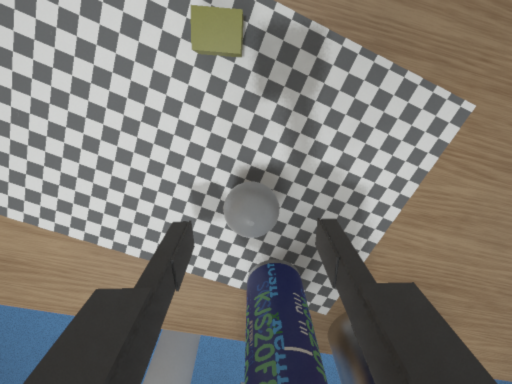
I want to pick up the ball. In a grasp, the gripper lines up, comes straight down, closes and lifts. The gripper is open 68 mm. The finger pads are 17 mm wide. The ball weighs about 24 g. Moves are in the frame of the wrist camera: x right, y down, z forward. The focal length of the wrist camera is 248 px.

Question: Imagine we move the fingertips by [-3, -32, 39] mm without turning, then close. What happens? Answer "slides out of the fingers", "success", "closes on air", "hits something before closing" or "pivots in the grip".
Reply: slides out of the fingers

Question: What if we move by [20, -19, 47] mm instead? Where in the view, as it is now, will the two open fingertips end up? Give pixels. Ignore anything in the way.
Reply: [235, 197] and [327, 195]
